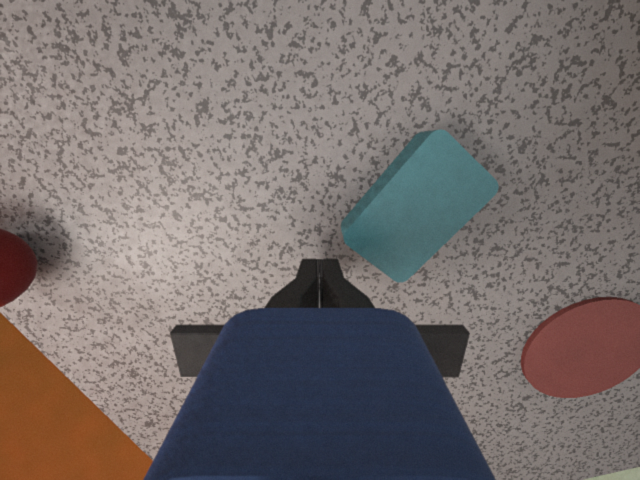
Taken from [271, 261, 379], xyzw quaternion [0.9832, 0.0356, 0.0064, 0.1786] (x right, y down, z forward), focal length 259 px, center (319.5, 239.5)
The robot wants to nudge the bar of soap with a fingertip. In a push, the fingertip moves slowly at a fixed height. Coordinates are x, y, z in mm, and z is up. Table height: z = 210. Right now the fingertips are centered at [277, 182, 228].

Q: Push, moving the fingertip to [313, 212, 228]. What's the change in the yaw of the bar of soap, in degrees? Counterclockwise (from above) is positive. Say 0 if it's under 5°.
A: 0

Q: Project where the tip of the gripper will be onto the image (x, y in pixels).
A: [381, 234]

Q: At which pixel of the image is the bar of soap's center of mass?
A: [411, 209]

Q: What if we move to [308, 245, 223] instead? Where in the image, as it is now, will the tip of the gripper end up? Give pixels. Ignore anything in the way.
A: [380, 176]
